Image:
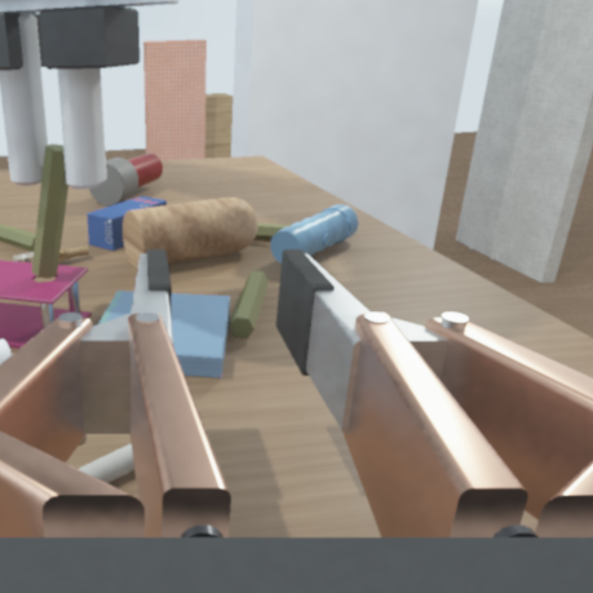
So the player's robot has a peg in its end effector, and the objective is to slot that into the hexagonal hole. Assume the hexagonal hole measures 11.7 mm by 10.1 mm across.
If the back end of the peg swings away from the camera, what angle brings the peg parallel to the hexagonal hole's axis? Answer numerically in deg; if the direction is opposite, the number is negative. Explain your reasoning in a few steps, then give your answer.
If it were straight, the peg would be seen about 69° from end-on
It's seen about 64° from end-on
Its back end leans 69 - 64 = 5° towards the camera, so its tip points away from the camera
Answer: 5
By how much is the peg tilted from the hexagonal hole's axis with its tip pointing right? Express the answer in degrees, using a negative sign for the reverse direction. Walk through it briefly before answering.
Tip at (44, 273)
50 mm back along its center line: (58, 156)
If it were straight, that would be at (32, 152)
The difference has a component of 25.6 px right
At about 2.63 px/mm, that's 25.6 / 2.63 = 9.7 mm
Its back end leans asin(9.7 / 50) = 11° that way, so its tip points left
Answer: -11
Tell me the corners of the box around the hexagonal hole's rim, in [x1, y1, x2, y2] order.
[31, 272, 57, 282]
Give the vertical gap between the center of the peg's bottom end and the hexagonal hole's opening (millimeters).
1.7
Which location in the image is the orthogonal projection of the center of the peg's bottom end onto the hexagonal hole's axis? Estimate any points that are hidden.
(44, 273)
